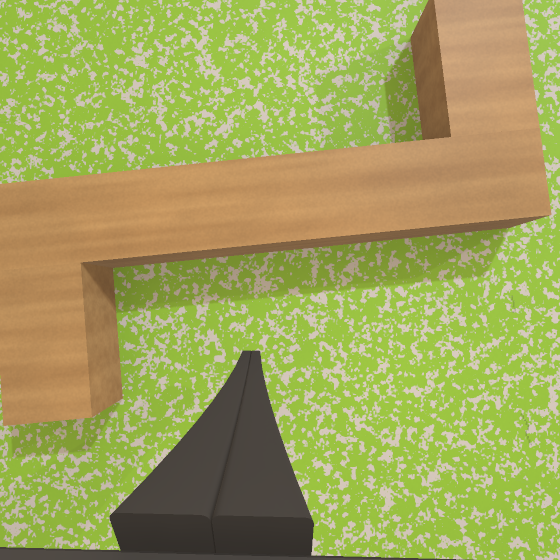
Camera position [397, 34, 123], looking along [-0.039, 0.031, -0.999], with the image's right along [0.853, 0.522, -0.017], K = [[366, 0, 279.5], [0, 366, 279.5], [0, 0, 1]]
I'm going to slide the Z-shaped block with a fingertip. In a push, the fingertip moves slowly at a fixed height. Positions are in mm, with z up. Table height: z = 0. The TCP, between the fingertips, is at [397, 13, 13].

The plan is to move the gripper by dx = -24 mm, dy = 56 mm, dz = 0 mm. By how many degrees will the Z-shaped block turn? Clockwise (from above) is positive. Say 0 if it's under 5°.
0
